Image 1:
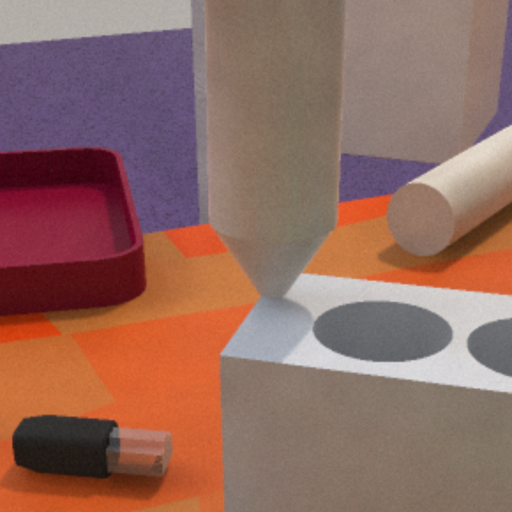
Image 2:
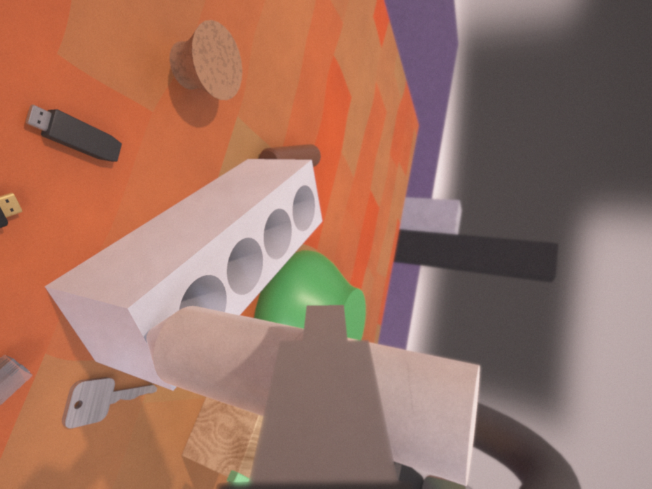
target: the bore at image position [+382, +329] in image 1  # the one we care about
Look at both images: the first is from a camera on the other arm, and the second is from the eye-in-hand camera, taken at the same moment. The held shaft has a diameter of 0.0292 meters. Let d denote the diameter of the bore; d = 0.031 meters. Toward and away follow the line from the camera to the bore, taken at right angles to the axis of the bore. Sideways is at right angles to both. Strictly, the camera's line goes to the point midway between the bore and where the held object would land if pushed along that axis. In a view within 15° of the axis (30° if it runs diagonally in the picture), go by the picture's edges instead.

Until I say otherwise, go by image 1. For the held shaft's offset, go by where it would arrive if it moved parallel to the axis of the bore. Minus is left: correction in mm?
25.3 mm
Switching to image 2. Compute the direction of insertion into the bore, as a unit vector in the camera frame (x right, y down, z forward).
[-0.90, -0.11, 0.43]
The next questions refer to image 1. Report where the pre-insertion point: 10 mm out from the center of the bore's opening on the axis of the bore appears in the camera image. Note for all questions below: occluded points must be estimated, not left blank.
(384, 288)
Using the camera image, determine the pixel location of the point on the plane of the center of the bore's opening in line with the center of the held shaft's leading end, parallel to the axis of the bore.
(272, 298)
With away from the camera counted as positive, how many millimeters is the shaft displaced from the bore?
15.6 mm
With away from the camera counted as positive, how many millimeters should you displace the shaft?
-15.6 mm
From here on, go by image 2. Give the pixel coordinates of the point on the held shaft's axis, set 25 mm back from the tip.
(201, 348)
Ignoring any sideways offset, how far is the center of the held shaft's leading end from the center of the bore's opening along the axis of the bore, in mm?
1.7 mm
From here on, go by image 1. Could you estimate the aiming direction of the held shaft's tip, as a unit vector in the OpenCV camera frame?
[-0.01, 0.87, 0.50]
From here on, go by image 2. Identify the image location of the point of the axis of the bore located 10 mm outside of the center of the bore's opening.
(221, 311)
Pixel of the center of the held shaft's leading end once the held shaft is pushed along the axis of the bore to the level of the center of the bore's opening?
(150, 334)
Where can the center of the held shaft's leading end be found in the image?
(153, 335)
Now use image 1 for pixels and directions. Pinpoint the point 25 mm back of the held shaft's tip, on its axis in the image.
(273, 187)
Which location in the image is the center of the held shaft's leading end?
(272, 291)
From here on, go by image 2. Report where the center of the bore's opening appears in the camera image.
(204, 307)
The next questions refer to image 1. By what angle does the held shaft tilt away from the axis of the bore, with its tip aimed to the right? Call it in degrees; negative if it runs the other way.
-1
